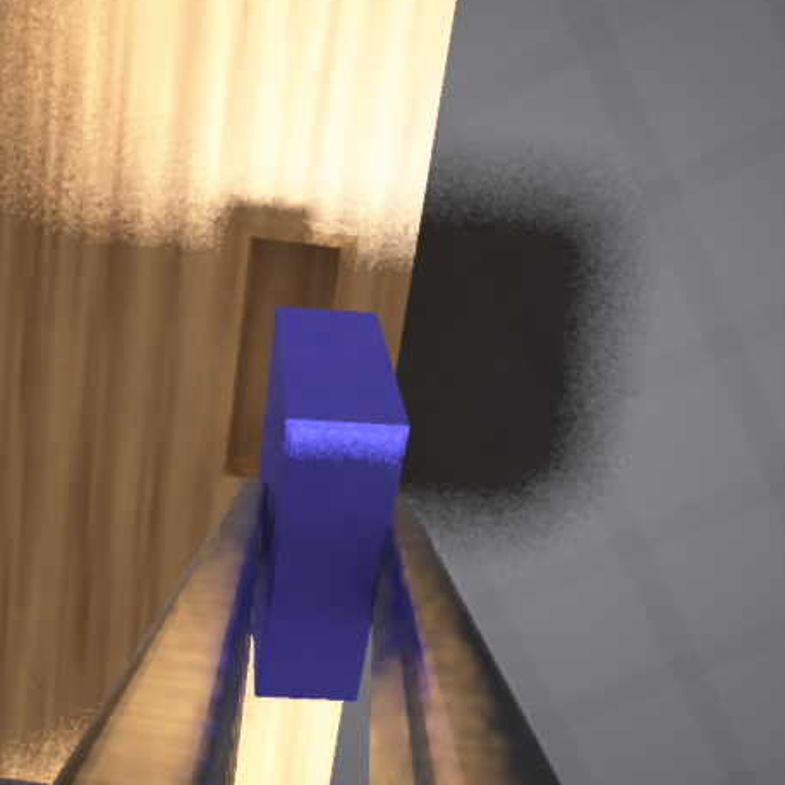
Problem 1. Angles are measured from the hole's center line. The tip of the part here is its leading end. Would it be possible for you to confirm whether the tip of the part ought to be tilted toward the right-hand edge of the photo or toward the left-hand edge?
It ought to be tilted toward the right-hand edge.

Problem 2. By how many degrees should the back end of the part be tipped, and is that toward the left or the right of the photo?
5°, toward the left.

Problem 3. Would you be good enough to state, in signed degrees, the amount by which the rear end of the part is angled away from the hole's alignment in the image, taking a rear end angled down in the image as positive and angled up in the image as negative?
+15°

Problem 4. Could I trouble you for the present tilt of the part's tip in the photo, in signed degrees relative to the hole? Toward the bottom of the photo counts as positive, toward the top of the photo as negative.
-15°

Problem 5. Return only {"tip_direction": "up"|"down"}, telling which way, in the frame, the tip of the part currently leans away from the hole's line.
{"tip_direction": "up"}

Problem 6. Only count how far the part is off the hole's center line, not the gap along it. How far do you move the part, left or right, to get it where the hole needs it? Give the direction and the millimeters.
4.0 mm left

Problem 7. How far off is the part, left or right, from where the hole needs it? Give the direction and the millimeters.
4.0 mm right

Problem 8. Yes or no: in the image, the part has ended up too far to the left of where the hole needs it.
No

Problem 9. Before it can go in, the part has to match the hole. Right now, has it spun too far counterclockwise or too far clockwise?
counterclockwise

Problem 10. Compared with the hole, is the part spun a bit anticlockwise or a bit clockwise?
anticlockwise

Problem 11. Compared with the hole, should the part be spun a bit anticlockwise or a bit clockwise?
clockwise
